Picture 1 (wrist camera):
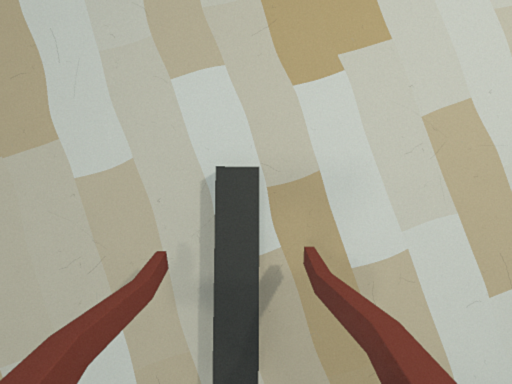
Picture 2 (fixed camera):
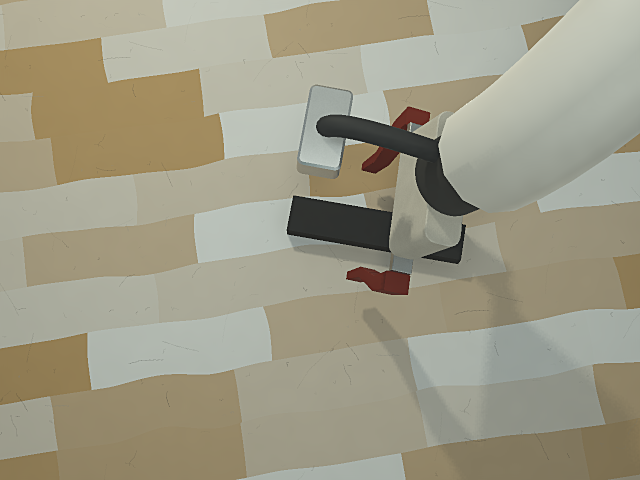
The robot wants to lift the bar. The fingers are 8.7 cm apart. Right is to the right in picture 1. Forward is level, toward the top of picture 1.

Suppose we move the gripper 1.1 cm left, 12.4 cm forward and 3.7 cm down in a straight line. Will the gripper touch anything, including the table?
Yes.
